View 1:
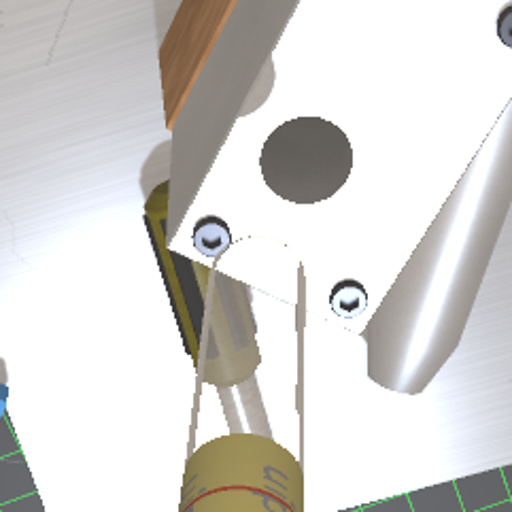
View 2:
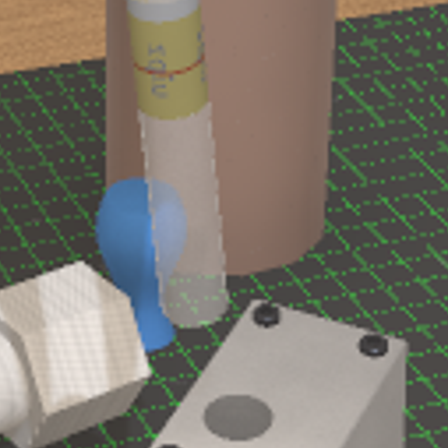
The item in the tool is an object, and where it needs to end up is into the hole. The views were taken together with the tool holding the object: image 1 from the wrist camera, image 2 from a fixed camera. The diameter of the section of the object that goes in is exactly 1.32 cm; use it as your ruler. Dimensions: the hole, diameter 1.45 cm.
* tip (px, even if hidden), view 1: (257, 276)
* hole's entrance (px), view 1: (306, 160)
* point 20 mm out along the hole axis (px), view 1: (313, 215)
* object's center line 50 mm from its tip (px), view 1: (243, 482)
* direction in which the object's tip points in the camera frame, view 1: [0.08, -0.54, 0.84]
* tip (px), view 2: (194, 308)
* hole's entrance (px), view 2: (238, 417)
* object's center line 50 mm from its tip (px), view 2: (173, 101)
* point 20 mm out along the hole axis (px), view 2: (236, 343)
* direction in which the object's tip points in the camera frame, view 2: [0.13, 0.83, 0.54]
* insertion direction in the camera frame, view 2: [0.07, 0.84, 0.54]
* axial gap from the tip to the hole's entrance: 32.1 mm
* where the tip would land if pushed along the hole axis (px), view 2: (198, 429)
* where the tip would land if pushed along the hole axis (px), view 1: (252, 182)
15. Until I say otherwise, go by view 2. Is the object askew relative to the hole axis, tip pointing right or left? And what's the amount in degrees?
right, 3°
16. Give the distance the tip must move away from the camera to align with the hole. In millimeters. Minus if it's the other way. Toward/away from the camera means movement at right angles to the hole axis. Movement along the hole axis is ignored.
3.8
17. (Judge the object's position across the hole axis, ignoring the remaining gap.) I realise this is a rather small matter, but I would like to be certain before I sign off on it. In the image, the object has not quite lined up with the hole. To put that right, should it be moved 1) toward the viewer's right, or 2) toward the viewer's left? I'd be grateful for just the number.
1
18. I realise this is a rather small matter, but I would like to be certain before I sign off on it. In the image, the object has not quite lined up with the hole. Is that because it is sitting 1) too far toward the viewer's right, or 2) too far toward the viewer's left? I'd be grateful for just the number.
2
